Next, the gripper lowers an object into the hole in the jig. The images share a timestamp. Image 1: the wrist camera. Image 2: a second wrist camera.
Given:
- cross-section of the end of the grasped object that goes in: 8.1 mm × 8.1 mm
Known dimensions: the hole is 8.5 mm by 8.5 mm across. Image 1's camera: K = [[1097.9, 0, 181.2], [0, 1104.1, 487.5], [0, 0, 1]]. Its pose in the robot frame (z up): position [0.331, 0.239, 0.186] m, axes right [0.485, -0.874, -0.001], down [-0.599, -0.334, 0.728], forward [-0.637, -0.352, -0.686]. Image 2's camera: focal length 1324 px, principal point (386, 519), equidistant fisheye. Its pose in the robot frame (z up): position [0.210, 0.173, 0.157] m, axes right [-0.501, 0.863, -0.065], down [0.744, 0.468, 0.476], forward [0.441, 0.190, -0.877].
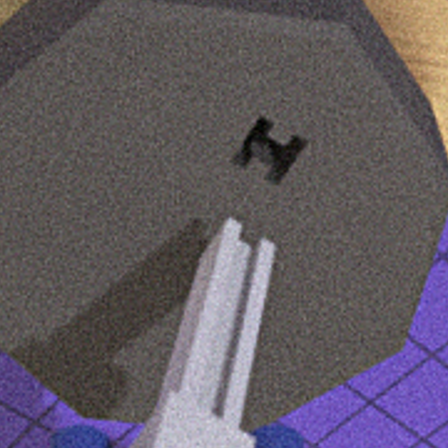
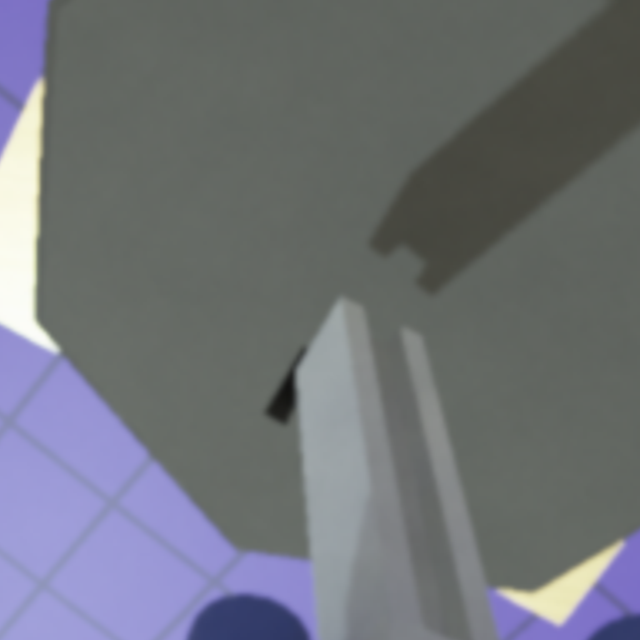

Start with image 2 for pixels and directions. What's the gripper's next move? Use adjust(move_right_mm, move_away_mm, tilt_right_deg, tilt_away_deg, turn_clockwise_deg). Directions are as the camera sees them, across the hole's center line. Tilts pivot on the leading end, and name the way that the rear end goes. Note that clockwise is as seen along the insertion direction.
adjust(-2.3, 10.6, -10, -3, 0)
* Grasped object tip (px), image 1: (238, 250)
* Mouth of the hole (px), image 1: (268, 151)
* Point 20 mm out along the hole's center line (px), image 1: (276, 228)
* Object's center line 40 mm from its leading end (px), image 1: (197, 411)
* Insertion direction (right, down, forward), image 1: [0.00, -0.73, 0.69]
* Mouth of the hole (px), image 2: (320, 400)
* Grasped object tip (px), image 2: (358, 351)
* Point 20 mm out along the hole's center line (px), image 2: (294, 494)
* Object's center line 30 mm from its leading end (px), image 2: (391, 549)
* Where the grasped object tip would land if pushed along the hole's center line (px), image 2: (368, 309)
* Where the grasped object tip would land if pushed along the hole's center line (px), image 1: (235, 209)
